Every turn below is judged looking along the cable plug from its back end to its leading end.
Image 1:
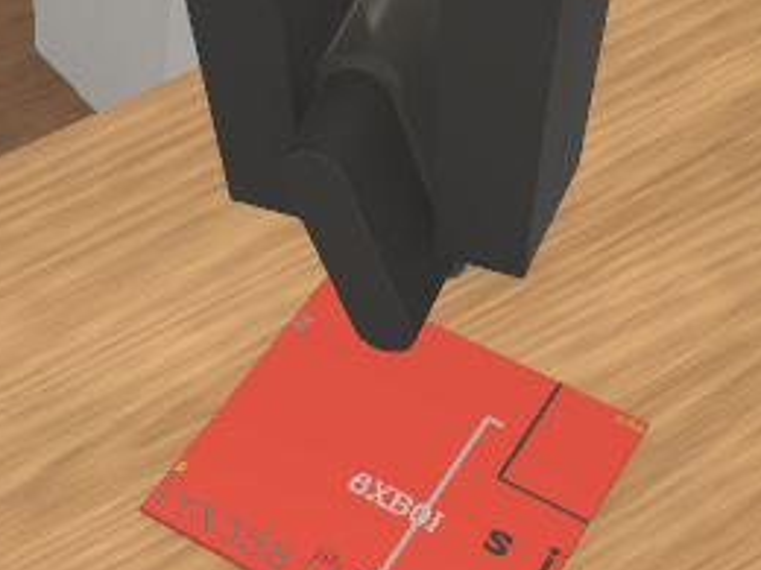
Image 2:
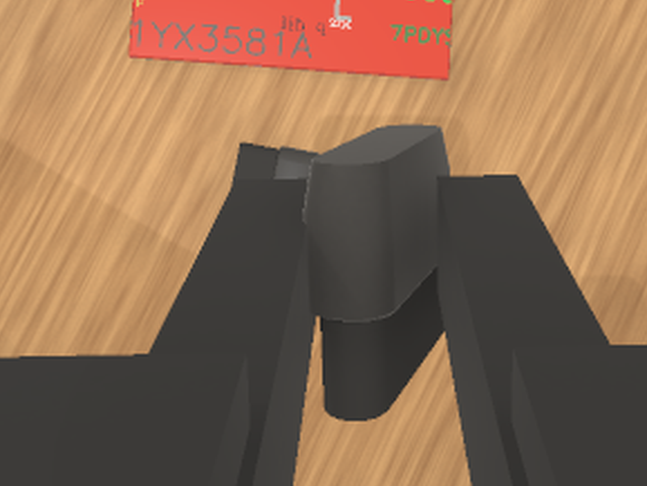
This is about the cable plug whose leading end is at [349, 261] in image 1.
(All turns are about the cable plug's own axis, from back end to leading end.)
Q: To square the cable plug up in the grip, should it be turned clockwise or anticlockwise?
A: Anticlockwise
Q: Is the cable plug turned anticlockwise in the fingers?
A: No
